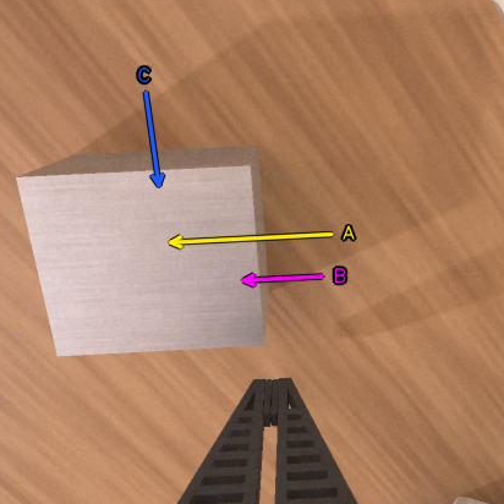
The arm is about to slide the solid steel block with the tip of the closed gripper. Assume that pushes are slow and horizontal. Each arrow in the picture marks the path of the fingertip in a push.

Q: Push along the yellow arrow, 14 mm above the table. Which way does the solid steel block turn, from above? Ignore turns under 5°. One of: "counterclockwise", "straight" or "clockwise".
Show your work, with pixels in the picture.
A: The push goes from [331, 234] to [170, 242].
In the picture, it goes mostly left.
The center of mass is at [163, 244].
The push's line passes through the center of mass.
Pushing left, through the center of mass, slides it with almost no turn.
Answer: straight
